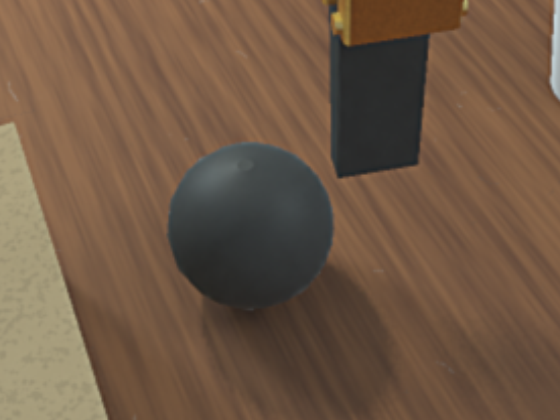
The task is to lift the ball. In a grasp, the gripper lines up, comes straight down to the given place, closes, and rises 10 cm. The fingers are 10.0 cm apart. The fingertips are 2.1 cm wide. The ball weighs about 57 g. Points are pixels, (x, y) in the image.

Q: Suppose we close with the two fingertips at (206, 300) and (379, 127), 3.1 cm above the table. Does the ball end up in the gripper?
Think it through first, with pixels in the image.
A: Way in: clear.
The fingers overlap it by 2.6 cm from their tips.
Width at the pads: 5.5 cm
Once gripped, the pads press on it about 10° from head-on.
Weight: about 57 g
Center of mass: (251, 225), 1.0 cm horizontally from the middle of where it's gripped
The pads can hold that.
Answer: Yes.
